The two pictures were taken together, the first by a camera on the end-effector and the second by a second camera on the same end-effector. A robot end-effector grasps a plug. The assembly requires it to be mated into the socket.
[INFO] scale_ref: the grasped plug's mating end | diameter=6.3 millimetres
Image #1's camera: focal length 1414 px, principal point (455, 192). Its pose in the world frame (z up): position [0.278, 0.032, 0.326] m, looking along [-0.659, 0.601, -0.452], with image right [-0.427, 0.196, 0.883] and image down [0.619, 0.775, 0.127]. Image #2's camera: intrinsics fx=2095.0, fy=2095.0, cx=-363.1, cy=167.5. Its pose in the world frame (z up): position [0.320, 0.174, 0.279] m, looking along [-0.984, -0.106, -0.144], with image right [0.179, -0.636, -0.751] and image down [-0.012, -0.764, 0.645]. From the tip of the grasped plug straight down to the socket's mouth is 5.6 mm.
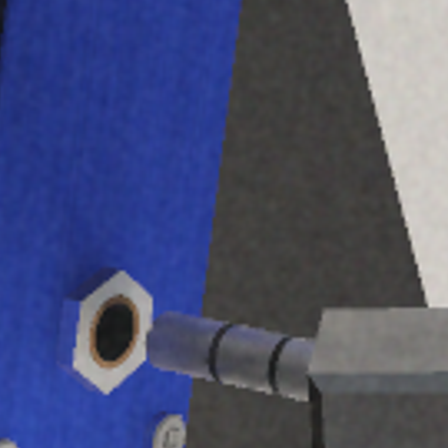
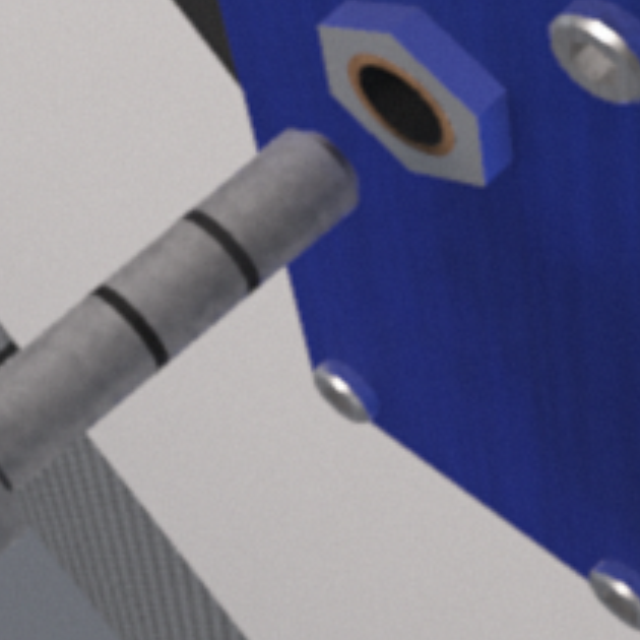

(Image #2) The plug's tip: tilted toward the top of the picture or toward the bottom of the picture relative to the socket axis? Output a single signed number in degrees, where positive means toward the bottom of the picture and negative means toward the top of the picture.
3

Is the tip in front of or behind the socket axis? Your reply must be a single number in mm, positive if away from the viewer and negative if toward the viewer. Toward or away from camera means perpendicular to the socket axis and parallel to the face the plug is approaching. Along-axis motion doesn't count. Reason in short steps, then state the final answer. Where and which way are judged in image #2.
Image #2: tip at (330, 160), socket at (400, 104)
Image #1: tip at (157, 338), socket at (114, 332)
Let g be the gap along the axis, d the offset away from image #2's camera, and s the offset downward in image #2
s ≈ -0.4 mm
In image #2 it looks 5.3 mm out along the axis: 0.91 g + 0.41 d = 5.3
In image #1 it looks -0.4 mm across the axis (down is positive): -0.94 d - 0.33 s = -0.4
Solving: g = 5.6 mm, d = 0.6 mm
So: 0.6
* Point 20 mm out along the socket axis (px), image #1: (259, 364)
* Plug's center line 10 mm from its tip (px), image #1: (232, 354)
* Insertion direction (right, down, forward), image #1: [-0.88, -0.13, 0.45]
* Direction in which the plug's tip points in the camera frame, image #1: [-0.90, -0.13, 0.41]
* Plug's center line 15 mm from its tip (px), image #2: (151, 309)
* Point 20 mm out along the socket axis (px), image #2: (173, 313)
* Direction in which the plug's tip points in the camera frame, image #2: [0.78, -0.62, 0.11]
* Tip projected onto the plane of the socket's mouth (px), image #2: (393, 102)
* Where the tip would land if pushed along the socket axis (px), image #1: (118, 329)
